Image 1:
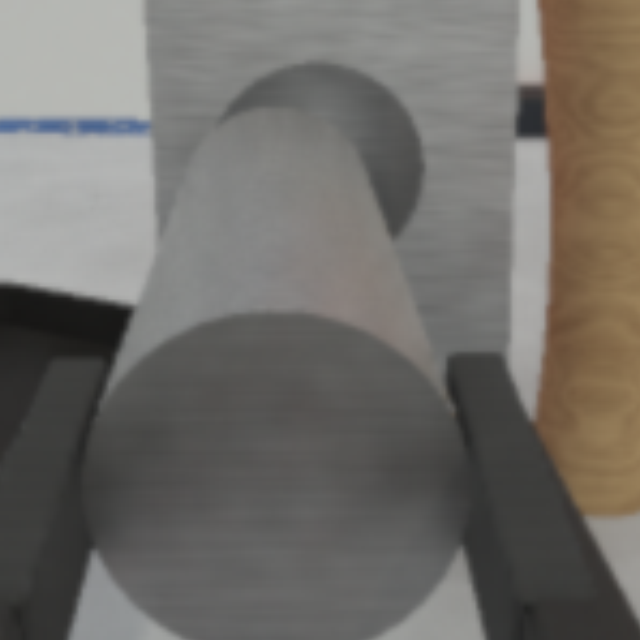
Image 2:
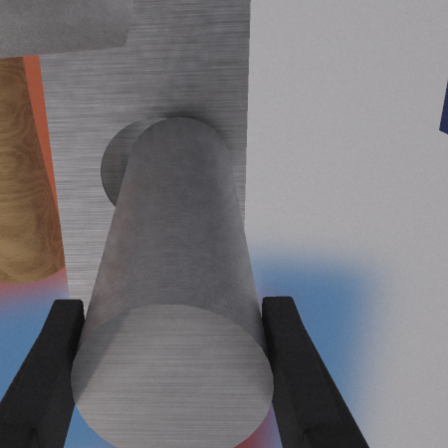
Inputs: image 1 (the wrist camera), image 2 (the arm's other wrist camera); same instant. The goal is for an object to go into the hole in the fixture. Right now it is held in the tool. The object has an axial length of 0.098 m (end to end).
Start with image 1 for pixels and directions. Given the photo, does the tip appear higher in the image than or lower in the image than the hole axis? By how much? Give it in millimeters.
lower, 4 mm

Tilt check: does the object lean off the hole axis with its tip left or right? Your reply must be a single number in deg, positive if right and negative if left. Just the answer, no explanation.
0

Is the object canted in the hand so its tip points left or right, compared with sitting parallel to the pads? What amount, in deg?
left, 1 deg

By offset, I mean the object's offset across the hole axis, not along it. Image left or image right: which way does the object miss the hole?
Image left
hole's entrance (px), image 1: (315, 171)
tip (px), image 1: (275, 198)
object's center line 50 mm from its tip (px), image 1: (275, 297)
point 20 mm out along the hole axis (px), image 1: (319, 199)
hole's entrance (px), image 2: (158, 174)
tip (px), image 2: (179, 166)
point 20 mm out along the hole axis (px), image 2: (155, 199)
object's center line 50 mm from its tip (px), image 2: (176, 242)
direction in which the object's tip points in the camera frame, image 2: [0.06, -0.43, 0.90]
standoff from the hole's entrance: 4 mm
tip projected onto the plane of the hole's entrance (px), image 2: (179, 162)
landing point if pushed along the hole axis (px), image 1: (275, 193)
